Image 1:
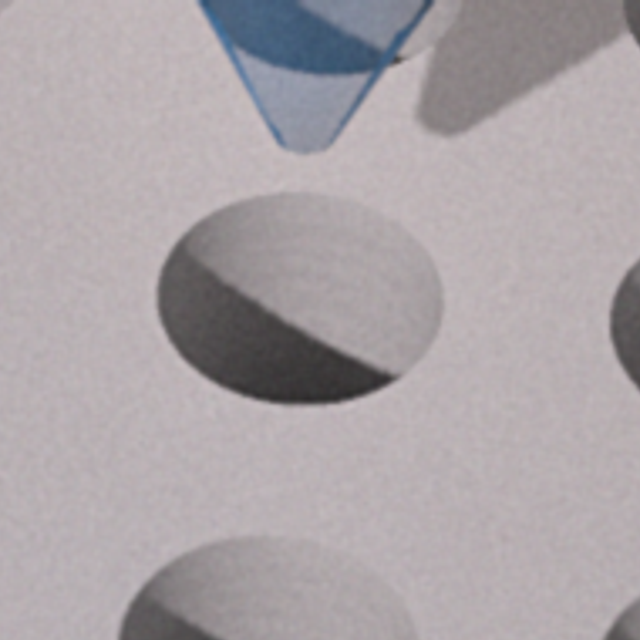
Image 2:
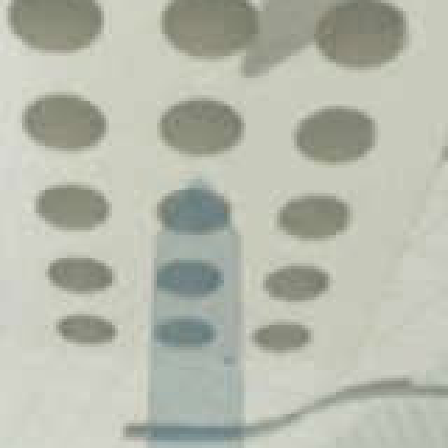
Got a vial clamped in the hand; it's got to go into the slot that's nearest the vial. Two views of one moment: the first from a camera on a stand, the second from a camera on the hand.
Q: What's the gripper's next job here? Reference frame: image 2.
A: It's lined up and straight, so guide it straight in.
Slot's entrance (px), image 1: [300, 297]
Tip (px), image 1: [304, 130]
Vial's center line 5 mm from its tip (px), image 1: [308, 63]
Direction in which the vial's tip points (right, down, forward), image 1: [-0.02, 0.53, 0.85]
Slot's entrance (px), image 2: [201, 128]
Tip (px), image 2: [198, 183]
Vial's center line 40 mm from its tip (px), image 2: [196, 383]
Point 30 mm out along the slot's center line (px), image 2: [198, 258]
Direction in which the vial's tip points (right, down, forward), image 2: [0.00, -0.87, 0.50]
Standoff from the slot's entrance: 13.4 mm
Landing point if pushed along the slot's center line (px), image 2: [200, 129]
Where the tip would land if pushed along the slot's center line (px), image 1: [296, 300]
